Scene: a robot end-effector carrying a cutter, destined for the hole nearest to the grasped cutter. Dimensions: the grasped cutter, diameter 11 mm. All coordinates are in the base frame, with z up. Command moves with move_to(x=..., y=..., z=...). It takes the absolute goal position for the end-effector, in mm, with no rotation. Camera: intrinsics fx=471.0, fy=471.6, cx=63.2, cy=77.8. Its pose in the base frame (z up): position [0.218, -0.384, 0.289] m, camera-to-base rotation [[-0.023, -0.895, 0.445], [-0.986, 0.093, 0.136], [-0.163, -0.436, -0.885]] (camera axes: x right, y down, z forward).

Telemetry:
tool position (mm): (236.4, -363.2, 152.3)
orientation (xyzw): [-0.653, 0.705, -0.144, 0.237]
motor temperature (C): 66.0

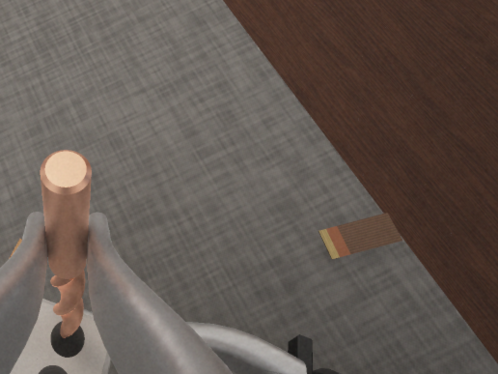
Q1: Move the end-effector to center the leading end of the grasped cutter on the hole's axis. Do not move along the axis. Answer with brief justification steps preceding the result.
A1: Now at (236.4, -363.2, 152.3)
Move by (-4.4, 0.3, 1.6)
x: 236.4 - 4.4 = 232.0
y: -363.2 + 0.3 = -362.9
z: 152.3 + 1.6 = 153.9
So: move_to(x=232.0, y=-362.9, z=153.9)
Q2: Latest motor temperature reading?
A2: 66.0 C
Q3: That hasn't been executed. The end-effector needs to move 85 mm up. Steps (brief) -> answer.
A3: Now at (236.4, -363.2, 152.3)
Move by (0.0, 0.0, 85.0)
x: 236.4 + 0.0 = 236.4
y: -363.2 + 0.0 = -363.2
z: 152.3 + 85.0 = 237.3
So: move_to(x=236.4, y=-363.2, z=237.3)
